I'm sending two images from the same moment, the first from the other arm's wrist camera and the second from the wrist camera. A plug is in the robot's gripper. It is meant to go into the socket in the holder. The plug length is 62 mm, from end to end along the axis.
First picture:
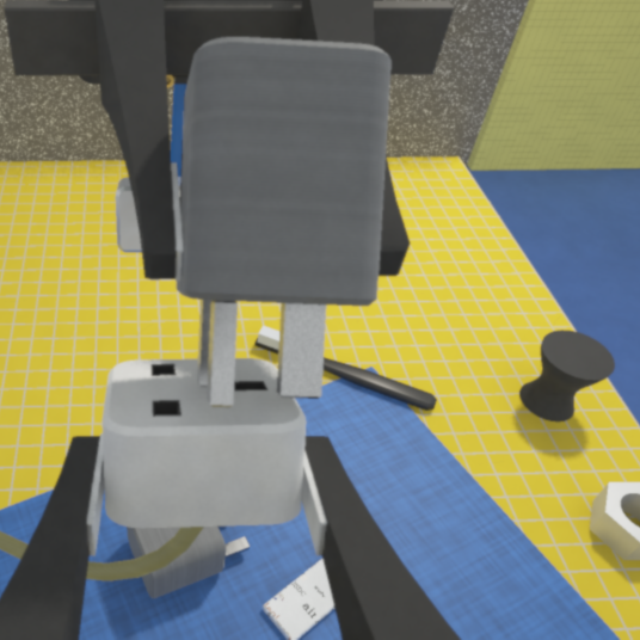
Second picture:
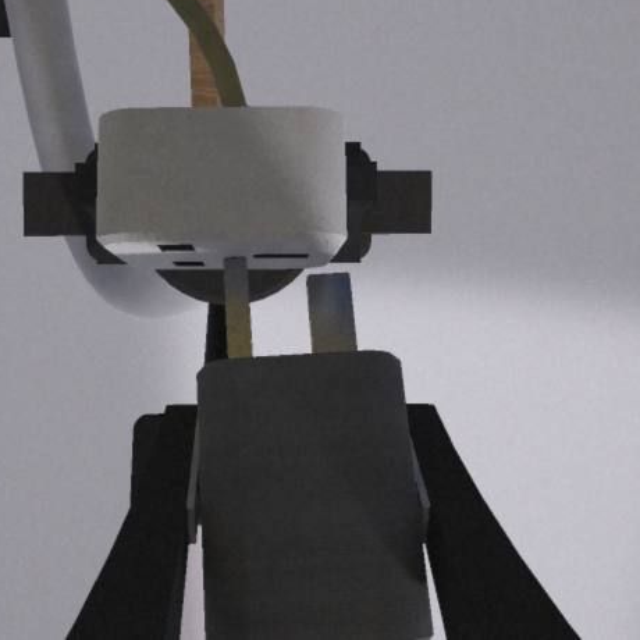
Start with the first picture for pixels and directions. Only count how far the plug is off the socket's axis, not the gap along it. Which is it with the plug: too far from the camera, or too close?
Too close to the camera, 10.6 mm.

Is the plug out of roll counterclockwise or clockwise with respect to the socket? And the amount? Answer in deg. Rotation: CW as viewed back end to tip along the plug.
0 deg

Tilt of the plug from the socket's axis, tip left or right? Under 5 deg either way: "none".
none

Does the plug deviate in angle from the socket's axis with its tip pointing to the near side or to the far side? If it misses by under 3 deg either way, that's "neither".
near side

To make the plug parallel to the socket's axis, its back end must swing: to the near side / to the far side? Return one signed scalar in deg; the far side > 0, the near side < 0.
-13

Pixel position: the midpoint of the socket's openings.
(208, 386)

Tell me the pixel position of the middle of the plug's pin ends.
(260, 395)

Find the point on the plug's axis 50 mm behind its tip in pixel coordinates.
(273, 138)

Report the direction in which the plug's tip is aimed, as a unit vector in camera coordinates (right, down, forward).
[-0.04, 1.00, 0.06]

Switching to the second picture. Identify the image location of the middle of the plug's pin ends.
(287, 278)

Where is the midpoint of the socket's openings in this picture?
(237, 256)

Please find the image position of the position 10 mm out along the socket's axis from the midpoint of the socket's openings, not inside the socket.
(237, 313)

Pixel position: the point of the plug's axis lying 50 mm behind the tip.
(309, 560)

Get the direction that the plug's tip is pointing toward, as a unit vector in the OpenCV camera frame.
[-0.06, -0.94, 0.33]

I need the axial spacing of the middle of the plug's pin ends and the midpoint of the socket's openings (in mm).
2.6 mm

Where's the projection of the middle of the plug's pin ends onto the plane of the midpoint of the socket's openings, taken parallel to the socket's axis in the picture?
(287, 264)

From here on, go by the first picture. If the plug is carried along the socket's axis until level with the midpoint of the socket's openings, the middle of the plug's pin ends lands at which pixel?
(260, 408)

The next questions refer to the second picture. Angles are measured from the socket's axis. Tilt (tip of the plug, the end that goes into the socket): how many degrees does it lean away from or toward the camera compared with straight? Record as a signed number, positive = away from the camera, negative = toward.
12°

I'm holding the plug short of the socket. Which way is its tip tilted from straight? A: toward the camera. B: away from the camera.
B
